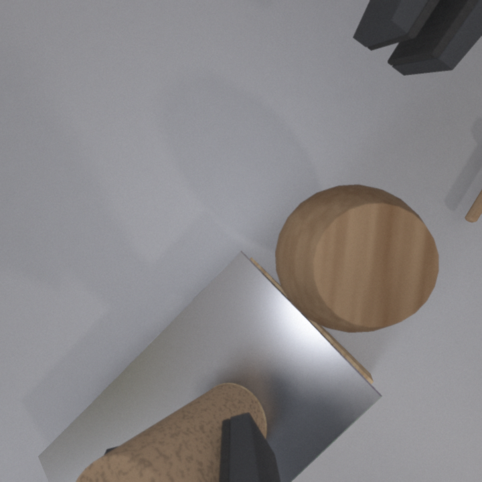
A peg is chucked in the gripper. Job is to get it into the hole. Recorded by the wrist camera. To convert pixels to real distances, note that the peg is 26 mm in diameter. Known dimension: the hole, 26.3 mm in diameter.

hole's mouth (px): (230, 422)
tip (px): (229, 423)
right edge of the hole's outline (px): (266, 427)
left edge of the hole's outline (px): (197, 418)
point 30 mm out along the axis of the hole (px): (194, 469)
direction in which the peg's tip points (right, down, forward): [0.34, 0.22, 0.91]
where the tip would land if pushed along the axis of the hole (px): (230, 422)
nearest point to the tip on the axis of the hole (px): (230, 423)
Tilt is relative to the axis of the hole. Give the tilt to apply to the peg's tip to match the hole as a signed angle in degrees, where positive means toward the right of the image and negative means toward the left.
-3°
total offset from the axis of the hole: 0.1 mm
